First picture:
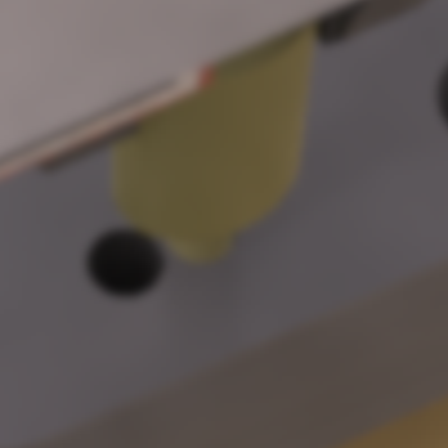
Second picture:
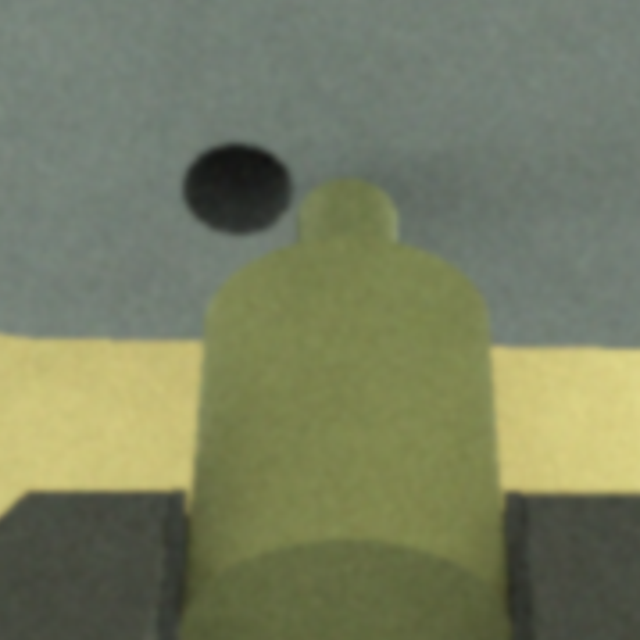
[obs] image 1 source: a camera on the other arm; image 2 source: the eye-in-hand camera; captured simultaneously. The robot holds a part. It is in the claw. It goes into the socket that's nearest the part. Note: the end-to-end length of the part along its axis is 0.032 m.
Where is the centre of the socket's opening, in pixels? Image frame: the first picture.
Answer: (125, 262)

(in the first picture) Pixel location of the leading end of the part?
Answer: (200, 233)

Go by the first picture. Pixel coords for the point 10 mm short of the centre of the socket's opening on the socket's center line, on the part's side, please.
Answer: (127, 196)

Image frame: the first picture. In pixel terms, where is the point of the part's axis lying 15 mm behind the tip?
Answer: (208, 130)

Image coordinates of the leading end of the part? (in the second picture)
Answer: (347, 217)

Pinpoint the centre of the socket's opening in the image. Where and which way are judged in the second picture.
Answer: (238, 189)

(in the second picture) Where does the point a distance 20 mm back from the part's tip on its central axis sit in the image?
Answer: (346, 462)

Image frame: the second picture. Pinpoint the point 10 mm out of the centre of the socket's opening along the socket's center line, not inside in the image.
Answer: (230, 302)

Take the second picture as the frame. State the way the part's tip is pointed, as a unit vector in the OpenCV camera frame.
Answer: [0.01, -0.59, 0.80]

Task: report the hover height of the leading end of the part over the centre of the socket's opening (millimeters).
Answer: 1.2

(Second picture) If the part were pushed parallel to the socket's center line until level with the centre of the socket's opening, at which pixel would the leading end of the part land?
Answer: (347, 204)

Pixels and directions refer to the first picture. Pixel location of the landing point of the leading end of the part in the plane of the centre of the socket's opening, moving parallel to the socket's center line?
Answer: (199, 240)

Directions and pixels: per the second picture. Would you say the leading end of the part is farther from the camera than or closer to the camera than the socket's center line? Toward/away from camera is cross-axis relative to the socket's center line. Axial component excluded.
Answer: Farther

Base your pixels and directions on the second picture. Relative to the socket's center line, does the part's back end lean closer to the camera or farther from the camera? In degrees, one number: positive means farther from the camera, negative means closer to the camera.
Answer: 0
